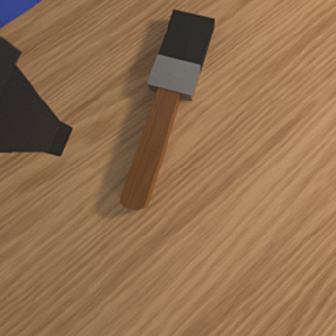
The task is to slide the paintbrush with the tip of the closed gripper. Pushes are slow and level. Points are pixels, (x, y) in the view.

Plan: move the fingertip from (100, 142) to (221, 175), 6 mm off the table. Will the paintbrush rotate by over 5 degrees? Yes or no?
Yes
